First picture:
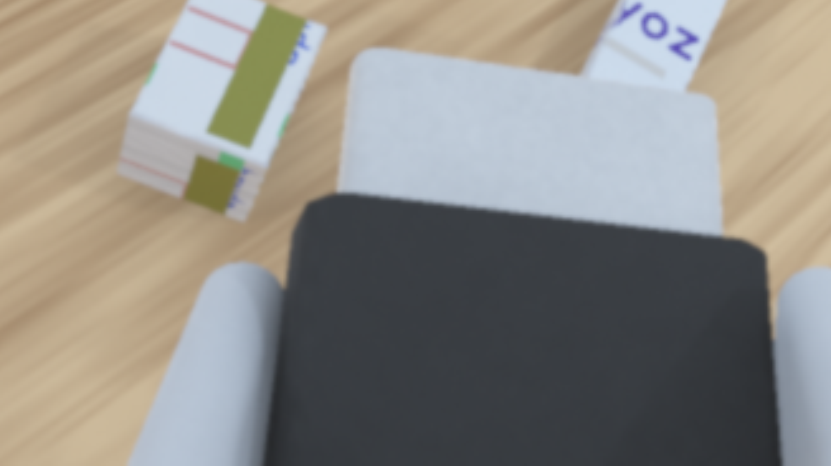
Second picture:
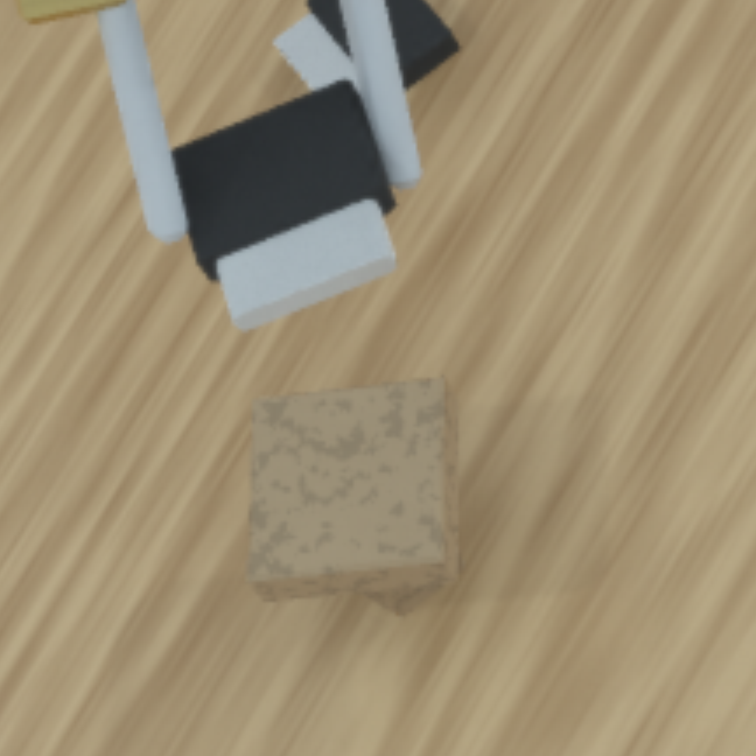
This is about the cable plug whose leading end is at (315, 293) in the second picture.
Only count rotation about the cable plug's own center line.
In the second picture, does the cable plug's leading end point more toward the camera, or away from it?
Toward
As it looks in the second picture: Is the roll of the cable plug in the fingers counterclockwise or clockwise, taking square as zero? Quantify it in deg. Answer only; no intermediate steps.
Counterclockwise, 16°
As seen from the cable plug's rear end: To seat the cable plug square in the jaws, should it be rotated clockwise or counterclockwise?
Counterclockwise
